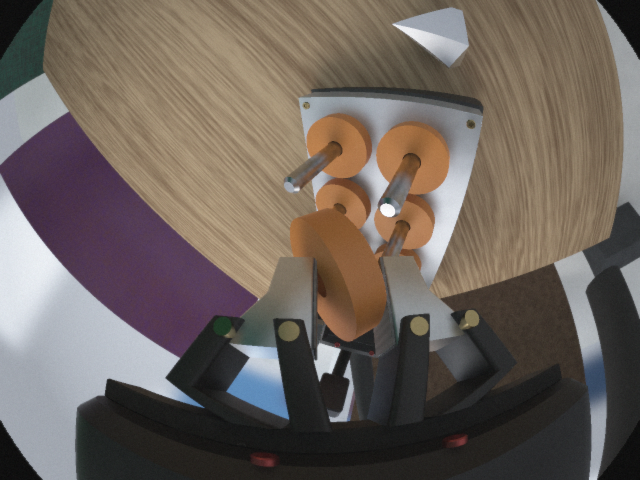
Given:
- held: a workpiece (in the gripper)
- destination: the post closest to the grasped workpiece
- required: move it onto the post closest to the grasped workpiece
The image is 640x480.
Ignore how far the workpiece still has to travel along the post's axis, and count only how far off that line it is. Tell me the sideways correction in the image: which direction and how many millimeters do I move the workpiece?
Right, 2.6 mm
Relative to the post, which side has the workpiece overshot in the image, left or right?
Left
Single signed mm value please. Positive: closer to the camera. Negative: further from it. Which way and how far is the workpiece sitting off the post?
-5.6
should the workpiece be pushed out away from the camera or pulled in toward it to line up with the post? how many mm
pulled in toward the camera, 5.6 mm
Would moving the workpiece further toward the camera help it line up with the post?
Yes
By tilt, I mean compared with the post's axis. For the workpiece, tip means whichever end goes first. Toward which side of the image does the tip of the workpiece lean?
Right
